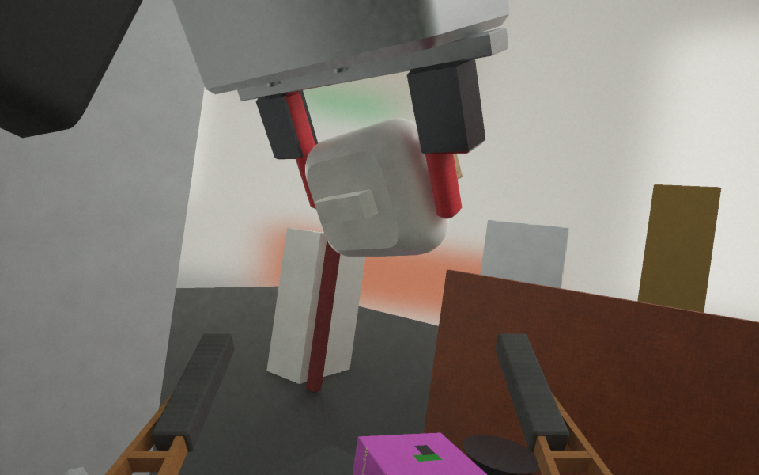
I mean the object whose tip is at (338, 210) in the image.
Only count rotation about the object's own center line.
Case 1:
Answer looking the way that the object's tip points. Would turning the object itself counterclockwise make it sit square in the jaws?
yes

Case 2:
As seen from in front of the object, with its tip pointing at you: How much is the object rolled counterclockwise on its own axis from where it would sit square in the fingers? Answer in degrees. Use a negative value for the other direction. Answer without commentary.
9

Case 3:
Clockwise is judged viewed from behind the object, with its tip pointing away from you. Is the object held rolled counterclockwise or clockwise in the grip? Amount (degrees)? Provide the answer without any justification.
9° clockwise

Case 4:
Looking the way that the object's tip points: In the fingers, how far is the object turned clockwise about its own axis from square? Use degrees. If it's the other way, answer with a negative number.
9
